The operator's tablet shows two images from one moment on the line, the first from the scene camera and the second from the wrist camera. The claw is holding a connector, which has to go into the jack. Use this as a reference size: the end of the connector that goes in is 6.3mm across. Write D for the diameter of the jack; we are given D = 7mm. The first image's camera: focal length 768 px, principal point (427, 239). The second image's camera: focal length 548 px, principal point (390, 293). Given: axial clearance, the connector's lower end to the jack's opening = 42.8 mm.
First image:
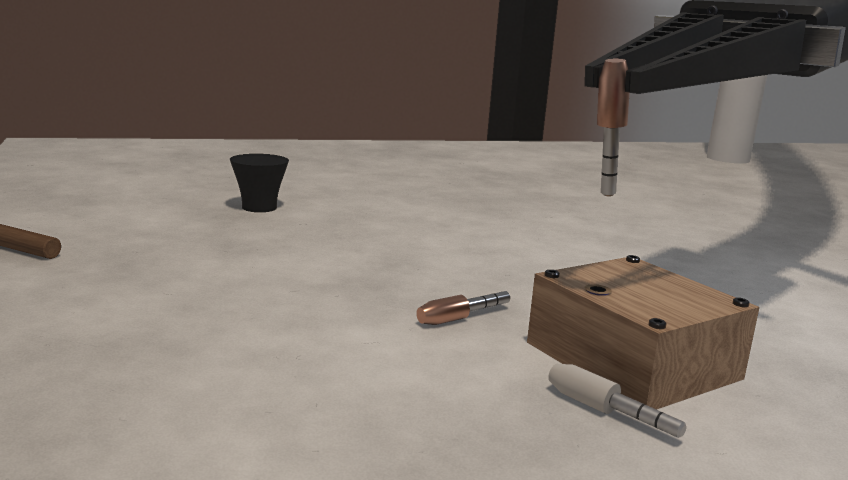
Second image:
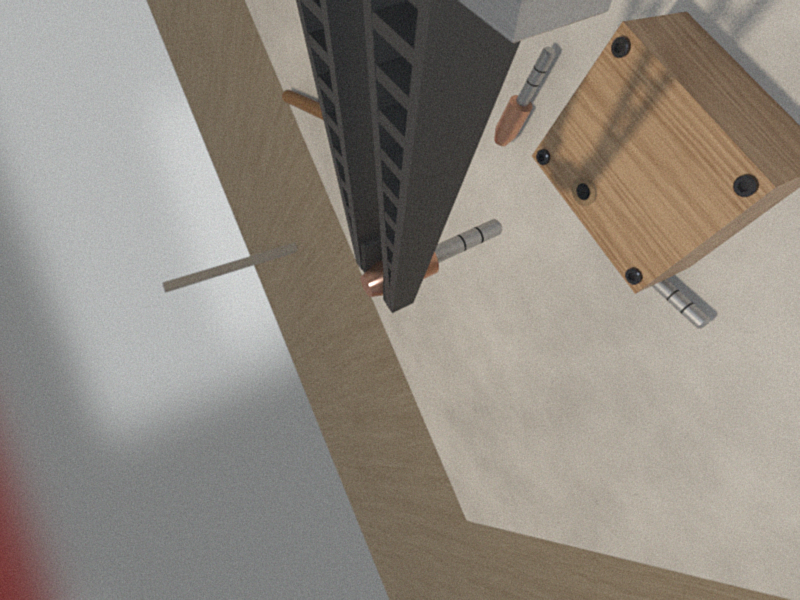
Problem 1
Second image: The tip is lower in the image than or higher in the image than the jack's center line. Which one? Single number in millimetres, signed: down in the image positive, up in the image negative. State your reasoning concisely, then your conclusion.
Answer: Tip at (498, 225), jack at (583, 191)
Gap along the axis ≈ 42.8 mm
Pushed straight in, it lands at (580, 197)
Its miss has a component of 4.4 px down in the image
Scale that way ≈ 2.53 px/mm
Offset = 4.4 / 2.53 = 1.7 mm
=> 1.7
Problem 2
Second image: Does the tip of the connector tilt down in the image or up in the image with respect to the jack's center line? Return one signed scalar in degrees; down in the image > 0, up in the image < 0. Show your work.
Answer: Tip at (498, 225)
50 mm back along its center line: (379, 280)
If it were straight, that would be at (381, 266)
The difference has a component of 12.8 px down in the image
At about 3.03 px/mm, that's 12.8 / 3.03 = 4.2 mm
Its back end leans asin(4.2 / 50) = 5° that way, so its tip points up in the image
=> -5
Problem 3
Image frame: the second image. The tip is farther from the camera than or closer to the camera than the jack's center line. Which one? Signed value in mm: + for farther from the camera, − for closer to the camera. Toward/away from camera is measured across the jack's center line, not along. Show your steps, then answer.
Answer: The second image: tip at (498, 225), jack at (583, 191)
The first image: tip at (608, 194), jack at (598, 289)
Let g be the gap along the axis, d the offset away from the second image's camera, and s the offset downward in the second image
s ≈ 1.7 mm
In the second image it looks 30.9 mm out along the axis: 0.68 g + 0.73 d = 30.9
In the first image it looks 39.5 mm out along the axis: 0.94 g - 0.13 d - 0.31 s = 39.5
Solving: g = 42.9 mm, d = 2.4 mm
=> 2.4
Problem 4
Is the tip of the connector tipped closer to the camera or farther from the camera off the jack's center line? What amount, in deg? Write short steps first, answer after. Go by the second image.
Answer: If it were straight, the connector would be seen about 52° from end-on
It's seen about 59° from end-on
Its back end leans 59 - 52 = 7° farther from the camera, so its tip points closer to the camera
=> 7° closer
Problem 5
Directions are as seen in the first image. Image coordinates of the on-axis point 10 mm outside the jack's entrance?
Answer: (601, 267)
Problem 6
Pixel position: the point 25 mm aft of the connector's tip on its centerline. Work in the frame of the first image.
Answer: (611, 136)
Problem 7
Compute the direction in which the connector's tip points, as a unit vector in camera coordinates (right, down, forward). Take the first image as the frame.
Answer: [0.04, 0.92, 0.39]
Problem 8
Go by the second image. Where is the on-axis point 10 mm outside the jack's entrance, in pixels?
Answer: (565, 197)
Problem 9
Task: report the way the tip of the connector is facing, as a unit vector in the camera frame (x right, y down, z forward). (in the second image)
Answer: [0.86, -0.40, 0.31]
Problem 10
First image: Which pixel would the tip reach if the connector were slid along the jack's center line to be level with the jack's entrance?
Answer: (594, 290)
